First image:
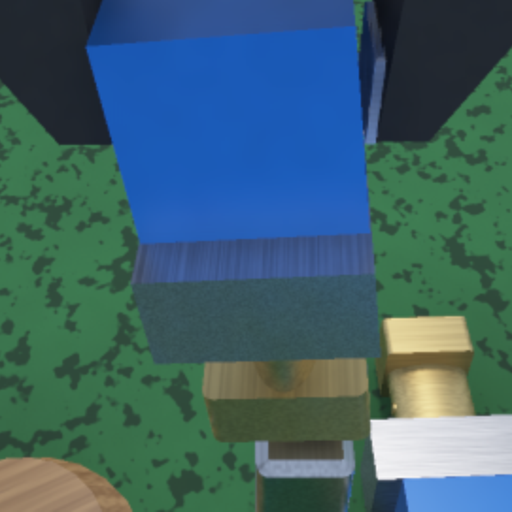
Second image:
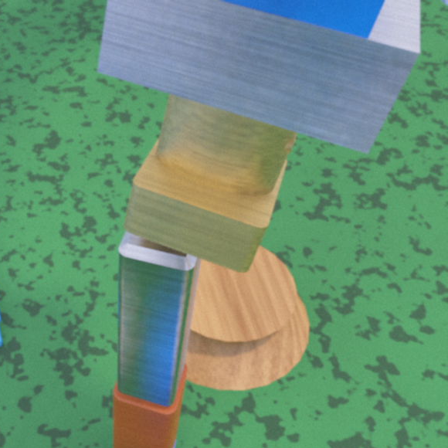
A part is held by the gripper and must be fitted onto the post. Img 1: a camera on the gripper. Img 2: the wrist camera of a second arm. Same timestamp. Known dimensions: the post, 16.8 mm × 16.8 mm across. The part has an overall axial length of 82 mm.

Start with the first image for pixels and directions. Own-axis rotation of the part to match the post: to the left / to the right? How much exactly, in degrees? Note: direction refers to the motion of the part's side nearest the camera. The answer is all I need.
3.3 degrees right

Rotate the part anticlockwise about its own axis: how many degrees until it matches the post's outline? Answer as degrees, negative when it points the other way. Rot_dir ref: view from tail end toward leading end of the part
+3.3

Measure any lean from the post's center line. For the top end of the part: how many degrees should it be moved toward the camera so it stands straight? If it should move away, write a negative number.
+5.8°

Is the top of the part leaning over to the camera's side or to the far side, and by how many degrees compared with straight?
To the far side, 5.8 degrees.

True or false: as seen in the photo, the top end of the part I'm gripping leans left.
True

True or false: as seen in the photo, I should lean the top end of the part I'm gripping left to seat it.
False

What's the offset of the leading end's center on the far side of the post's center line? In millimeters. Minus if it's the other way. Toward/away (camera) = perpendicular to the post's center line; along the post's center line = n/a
+6.6

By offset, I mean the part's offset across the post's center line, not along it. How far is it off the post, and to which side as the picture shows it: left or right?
2.6 mm to the left

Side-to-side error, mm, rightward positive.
-2.6 mm

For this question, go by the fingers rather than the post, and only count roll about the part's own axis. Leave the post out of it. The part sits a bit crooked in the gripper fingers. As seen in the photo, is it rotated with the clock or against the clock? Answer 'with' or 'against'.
with

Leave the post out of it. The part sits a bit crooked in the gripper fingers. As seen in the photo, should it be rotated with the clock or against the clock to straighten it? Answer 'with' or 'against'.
against
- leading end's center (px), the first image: [292, 373]
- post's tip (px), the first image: [304, 423]
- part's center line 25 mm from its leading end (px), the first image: [277, 277]
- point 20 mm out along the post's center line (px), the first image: [308, 363]
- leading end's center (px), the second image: [198, 215]
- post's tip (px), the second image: [164, 229]
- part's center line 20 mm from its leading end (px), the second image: [224, 137]
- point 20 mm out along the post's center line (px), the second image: [170, 159]
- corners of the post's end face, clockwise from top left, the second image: [143, 204], [199, 216], [186, 257], [127, 243]
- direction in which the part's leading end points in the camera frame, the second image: [-0.11, 0.73, 0.67]
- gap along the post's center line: 4.7 mm
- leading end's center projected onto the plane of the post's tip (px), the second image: [196, 230]
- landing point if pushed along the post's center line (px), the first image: [291, 386]

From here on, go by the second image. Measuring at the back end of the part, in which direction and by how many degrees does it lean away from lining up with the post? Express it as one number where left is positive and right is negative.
-7.6°
